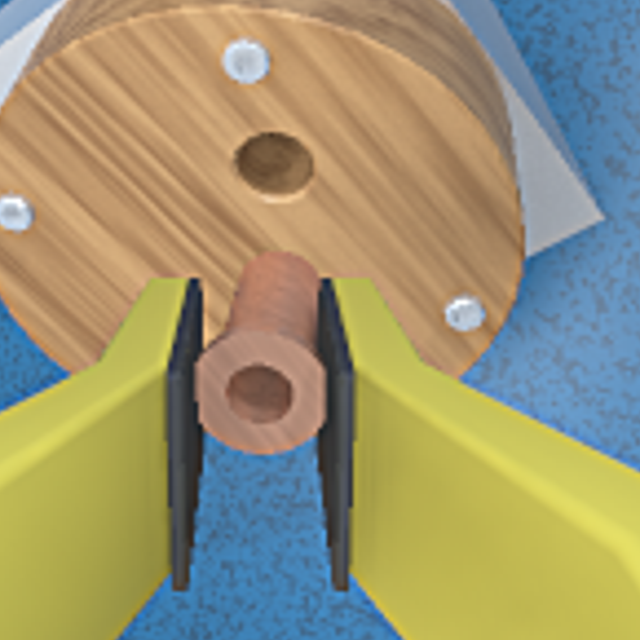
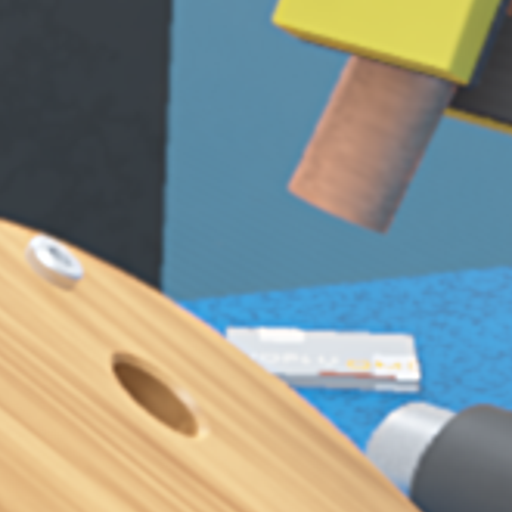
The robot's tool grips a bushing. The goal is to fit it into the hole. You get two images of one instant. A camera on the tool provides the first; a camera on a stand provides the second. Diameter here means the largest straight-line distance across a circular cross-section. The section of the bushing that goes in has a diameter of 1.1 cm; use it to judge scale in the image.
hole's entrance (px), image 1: (274, 168)
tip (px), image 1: (279, 290)
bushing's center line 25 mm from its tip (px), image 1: (261, 383)
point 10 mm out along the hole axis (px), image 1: (267, 210)
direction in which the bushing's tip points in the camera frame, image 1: [0.09, -0.33, 0.94]
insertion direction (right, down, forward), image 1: [0.11, -0.61, 0.78]
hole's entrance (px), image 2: (159, 394)
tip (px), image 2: (337, 211)
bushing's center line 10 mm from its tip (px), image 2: (379, 123)
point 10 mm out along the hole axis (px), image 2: (218, 325)
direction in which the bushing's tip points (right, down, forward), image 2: [-0.42, 0.90, 0.11]
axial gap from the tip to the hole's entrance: 26.6 mm
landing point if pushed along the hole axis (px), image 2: (179, 398)
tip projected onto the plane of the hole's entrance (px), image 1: (297, 169)
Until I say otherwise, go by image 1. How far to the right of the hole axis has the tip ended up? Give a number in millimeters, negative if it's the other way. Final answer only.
3.4
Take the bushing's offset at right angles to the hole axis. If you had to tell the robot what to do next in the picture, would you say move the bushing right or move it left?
I'd say move it left.
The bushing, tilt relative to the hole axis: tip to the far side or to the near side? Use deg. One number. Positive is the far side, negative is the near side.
19
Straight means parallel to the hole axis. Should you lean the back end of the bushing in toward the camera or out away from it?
away
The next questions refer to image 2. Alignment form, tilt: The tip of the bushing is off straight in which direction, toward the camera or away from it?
The tip is off straight by 12° toward the camera.
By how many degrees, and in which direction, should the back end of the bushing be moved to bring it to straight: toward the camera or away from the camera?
12°, toward the camera
